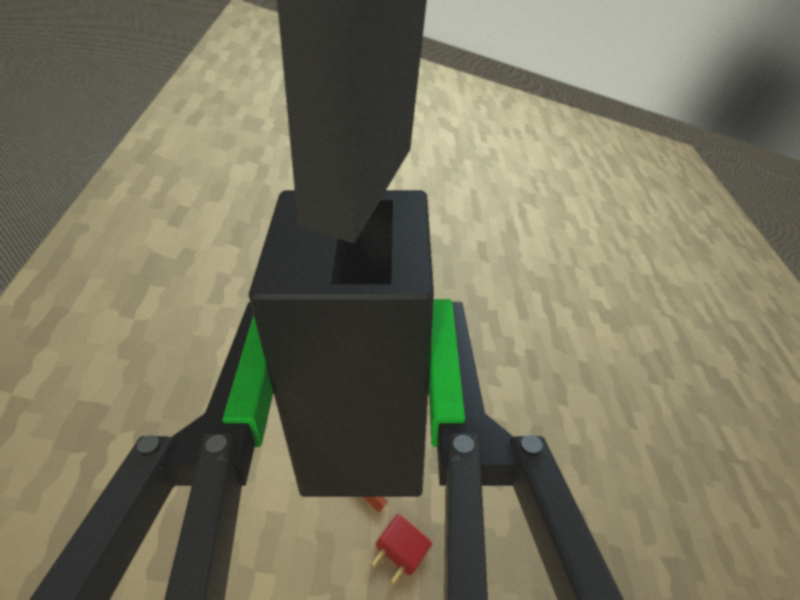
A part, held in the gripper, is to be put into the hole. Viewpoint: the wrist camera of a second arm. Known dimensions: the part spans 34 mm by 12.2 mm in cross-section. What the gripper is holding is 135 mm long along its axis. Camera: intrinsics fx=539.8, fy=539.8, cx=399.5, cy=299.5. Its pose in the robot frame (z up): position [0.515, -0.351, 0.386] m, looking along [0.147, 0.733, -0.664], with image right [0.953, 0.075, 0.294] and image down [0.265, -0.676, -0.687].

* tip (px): [358, 184]
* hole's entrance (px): [365, 238]
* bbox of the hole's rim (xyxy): [330, 199, 393, 284]
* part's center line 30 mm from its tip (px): [361, 47]
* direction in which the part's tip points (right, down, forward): [-0.08, 0.63, 0.77]
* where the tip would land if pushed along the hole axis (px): [362, 255]
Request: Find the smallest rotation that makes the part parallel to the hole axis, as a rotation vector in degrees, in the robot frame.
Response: [-7, -5, -2]
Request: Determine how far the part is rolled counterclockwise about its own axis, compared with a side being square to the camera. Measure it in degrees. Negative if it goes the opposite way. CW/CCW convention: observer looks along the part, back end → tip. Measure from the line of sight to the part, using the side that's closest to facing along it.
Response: -22
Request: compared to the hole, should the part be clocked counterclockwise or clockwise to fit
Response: counterclockwise
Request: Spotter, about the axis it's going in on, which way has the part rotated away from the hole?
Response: Clockwise
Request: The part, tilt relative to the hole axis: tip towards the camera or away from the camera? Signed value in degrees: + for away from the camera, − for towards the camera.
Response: 8
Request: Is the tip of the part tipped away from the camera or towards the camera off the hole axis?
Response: away
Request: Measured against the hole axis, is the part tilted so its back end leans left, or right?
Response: right
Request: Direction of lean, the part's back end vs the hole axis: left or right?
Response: right
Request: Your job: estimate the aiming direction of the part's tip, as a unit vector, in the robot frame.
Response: [0.21, 0.13, -0.97]
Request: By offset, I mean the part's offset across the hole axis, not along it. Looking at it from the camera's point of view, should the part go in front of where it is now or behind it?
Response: behind
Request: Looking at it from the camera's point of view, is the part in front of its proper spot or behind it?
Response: front
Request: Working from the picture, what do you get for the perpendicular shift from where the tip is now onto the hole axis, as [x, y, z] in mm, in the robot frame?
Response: [-0.4, 7.2, -0.1]
